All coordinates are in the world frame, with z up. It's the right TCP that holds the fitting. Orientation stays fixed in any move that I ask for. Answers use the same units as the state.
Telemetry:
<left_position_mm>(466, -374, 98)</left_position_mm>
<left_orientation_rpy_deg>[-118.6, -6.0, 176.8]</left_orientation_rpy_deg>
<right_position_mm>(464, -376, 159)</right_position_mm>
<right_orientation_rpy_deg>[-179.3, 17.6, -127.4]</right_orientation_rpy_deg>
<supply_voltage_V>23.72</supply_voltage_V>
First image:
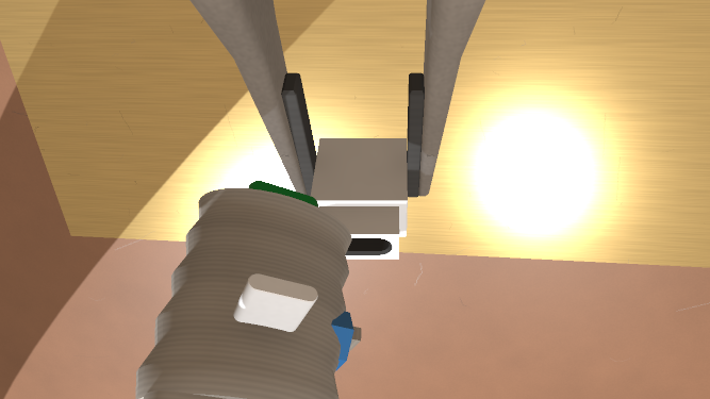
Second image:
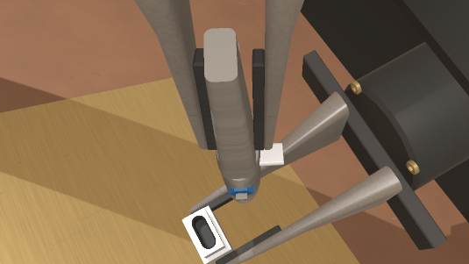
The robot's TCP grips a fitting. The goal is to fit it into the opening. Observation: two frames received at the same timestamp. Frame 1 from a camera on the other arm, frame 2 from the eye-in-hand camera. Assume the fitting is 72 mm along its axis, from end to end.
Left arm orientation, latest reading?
[-118.6, -6.0, 176.8]
